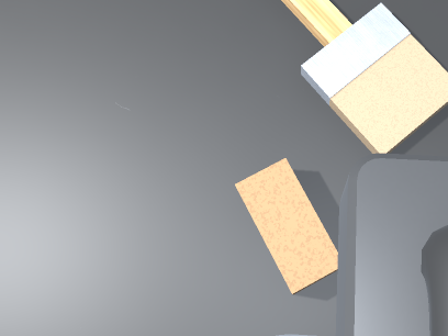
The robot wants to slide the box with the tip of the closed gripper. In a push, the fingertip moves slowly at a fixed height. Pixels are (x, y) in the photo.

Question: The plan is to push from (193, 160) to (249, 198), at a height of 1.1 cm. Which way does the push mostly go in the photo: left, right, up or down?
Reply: right

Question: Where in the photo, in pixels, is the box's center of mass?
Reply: (289, 227)

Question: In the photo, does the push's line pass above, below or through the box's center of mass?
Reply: Through it

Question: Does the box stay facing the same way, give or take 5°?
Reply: Yes.
